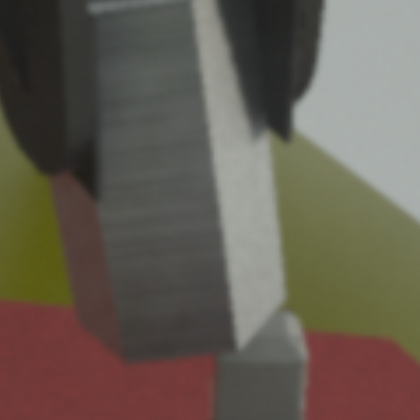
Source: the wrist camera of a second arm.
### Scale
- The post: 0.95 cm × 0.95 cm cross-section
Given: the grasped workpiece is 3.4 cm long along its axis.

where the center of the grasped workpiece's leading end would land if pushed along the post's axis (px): (181, 338)
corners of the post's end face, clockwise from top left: (222, 306), (292, 305), (300, 340), (225, 340)
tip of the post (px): (260, 322)
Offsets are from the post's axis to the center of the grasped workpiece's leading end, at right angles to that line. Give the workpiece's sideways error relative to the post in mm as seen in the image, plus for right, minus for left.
-8 mm
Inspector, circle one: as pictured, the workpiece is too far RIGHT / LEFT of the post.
Left
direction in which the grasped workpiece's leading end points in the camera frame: [0.14, 0.89, 0.43]
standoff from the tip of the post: 3 mm
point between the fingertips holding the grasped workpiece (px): (149, 126)
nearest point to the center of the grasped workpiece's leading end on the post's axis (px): (261, 299)
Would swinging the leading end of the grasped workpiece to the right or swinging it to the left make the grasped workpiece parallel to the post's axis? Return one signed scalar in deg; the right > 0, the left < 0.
-8
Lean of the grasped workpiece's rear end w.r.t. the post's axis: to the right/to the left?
left
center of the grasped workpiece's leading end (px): (181, 314)
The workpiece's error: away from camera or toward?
Toward the camera.
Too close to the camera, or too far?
Too close.
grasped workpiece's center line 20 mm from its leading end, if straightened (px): (182, 127)
